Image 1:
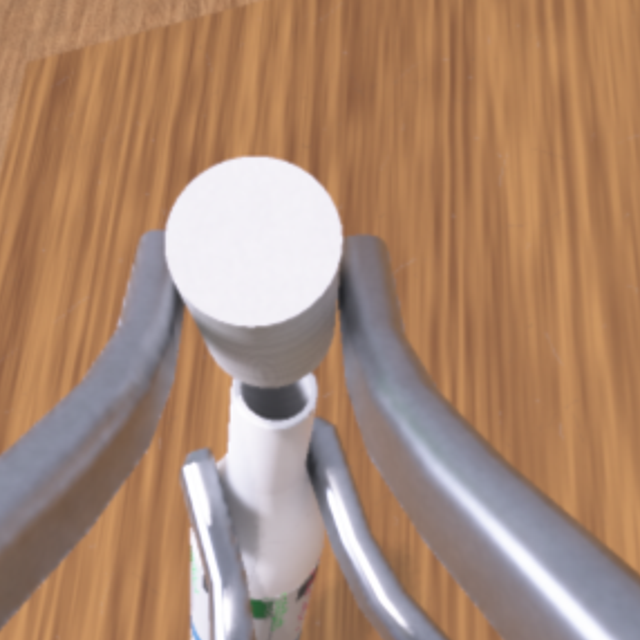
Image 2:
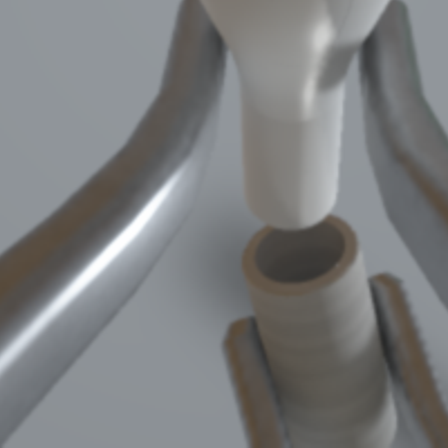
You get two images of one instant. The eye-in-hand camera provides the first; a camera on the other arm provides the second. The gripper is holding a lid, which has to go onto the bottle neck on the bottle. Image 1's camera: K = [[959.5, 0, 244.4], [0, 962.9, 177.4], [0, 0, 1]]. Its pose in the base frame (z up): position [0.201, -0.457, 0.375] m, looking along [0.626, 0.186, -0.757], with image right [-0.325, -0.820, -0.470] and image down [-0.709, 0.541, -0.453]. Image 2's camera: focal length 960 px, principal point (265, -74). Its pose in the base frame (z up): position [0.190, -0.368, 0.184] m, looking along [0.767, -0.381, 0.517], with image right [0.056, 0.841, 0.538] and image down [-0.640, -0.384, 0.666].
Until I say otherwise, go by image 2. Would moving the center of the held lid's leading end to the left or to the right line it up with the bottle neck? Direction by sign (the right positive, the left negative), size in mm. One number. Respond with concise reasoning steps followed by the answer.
Leading end at (299, 249), bottle neck at (289, 189)
Gap along the axis ≈ 14.7 mm
Pushed straight on, it lands at (301, 182)
Its miss has a component of 11.8 px to the right
Scale that way ≈ 8.29 px/mm
Offset = 11.8 / 8.29 = 1.4 mm
Answer: -1.4
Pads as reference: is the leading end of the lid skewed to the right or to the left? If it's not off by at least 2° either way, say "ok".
Left
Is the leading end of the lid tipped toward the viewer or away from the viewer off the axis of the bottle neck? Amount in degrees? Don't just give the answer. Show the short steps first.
Leading end at (299, 249)
30 mm back along its center line: (339, 416)
If it were straight, that would be at (296, 359)
The difference has a component of 61.5 px toward the viewer
At about 6.88 px/mm, that's 61.5 / 6.88 = 8.9 mm
Its back end leans asin(8.9 / 30) = 17° that way, so its leading end points away from the viewer
Answer: 17° away
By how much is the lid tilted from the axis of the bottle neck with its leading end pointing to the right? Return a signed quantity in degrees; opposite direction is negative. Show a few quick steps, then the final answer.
Leading end at (299, 249)
30 mm back along its center line: (339, 416)
If it were straight, that would be at (296, 359)
The difference has a component of 43.6 px to the right
At about 6.84 px/mm, that's 43.6 / 6.84 = 6.4 mm
Its back end leans asin(6.4 / 30) = 12° that way, so its leading end points to the left
Answer: -12
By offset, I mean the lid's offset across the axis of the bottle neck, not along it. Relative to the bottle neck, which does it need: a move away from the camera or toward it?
toward
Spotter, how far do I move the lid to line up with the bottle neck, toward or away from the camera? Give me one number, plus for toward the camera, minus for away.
+1.0 mm
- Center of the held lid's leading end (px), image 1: (269, 321)
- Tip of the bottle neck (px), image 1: (275, 388)
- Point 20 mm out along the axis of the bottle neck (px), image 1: (286, 299)
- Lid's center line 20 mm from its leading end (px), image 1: (260, 274)
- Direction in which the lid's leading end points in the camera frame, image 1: [0.07, 0.37, 0.93]
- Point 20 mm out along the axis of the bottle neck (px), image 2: (288, 278)
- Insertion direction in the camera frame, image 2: [0.00, -0.77, -0.64]
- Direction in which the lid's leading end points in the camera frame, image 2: [-0.20, -0.91, -0.36]
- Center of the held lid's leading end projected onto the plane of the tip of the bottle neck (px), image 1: (262, 384)
